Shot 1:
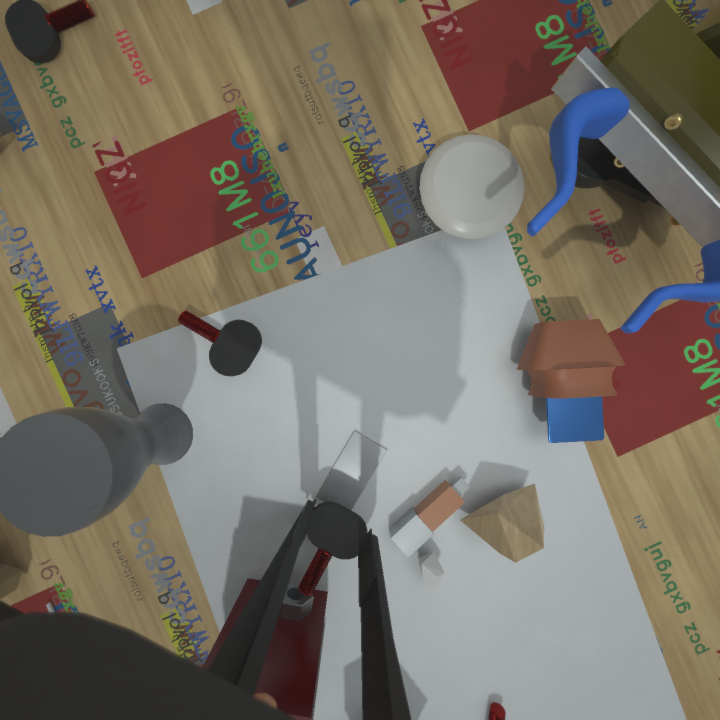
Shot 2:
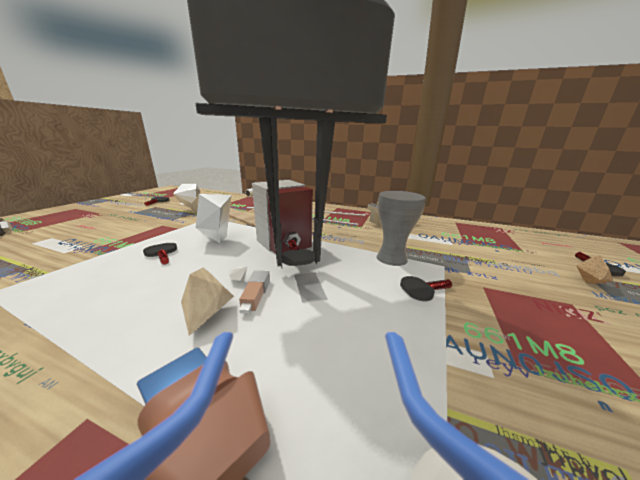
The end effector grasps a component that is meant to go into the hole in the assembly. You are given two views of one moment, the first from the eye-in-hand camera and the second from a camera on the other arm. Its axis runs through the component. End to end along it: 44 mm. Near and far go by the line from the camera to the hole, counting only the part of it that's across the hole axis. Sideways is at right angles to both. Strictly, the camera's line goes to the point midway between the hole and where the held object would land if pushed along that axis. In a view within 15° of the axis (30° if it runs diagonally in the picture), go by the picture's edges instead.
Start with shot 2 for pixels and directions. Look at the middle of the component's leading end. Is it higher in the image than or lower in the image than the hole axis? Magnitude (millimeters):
2.6 mm lower
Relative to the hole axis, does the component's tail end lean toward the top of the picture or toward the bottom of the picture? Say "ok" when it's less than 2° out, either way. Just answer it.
Down
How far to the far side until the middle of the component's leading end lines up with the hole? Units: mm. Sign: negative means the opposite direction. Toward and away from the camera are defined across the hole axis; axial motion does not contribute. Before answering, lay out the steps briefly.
Shot 2: tip at (291, 242), hole at (293, 241)
Shot 1: tip at (305, 590), hole at (296, 593)
Let g be the gap along the axis, d the offset away from shot 2's camera, and s the offset downward in shot 2
s ≈ 2.6 mm
In shot 2 it looks -1.1 mm out along the axis: 0.6 g + 0.8 d - 0.01 s = -1.1
In shot 1 it looks 1.8 mm out along the axis: 0.83 g + 0.4 d + 0.39 s = 1.8
Solving: g = 2.5 mm, d = -3.2 mm
So: 3.2
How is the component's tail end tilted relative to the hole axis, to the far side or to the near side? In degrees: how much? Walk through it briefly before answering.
Tip at (291, 242)
30 mm back along its center line: (297, 256)
If it were straight, that would be at (307, 253)
The difference has a component of 5.5 px to the near side
At about 0.82 px/mm, that's 5.5 / 0.82 = 6.7 mm
Its tail end leans asin(6.7 / 30) = 13° that way, so its tip points to the far side
So: 13° to the near side
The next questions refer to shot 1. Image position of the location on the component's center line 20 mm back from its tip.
(324, 553)
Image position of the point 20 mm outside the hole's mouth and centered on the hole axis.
(302, 552)
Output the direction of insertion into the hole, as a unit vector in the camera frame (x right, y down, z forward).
[-0.17, 0.99, -0.01]
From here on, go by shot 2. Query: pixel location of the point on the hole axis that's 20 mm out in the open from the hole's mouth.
(304, 247)
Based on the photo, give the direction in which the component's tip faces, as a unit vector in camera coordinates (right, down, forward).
[-0.29, -0.40, 0.87]
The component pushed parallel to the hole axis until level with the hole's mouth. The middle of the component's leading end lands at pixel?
(290, 241)
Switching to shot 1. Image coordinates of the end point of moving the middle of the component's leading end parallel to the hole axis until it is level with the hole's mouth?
(304, 595)
